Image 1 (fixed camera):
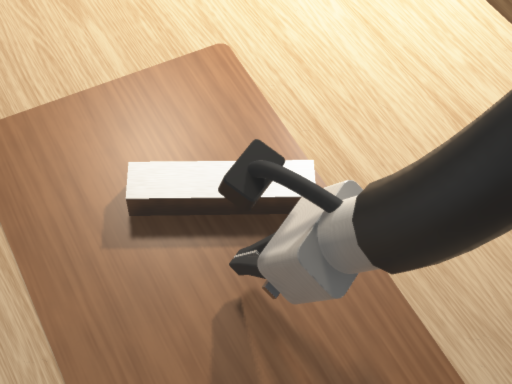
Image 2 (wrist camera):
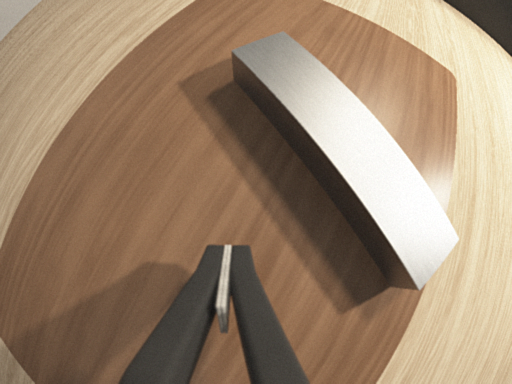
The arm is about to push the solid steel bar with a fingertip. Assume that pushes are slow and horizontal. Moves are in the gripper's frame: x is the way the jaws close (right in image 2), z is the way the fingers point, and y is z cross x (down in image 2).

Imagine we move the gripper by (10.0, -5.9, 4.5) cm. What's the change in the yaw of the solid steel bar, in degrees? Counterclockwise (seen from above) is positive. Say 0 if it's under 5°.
39

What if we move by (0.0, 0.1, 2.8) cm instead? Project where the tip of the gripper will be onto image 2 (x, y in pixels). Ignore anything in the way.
(231, 230)

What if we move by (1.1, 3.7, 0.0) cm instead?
(251, 309)

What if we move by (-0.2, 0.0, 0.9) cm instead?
(226, 247)
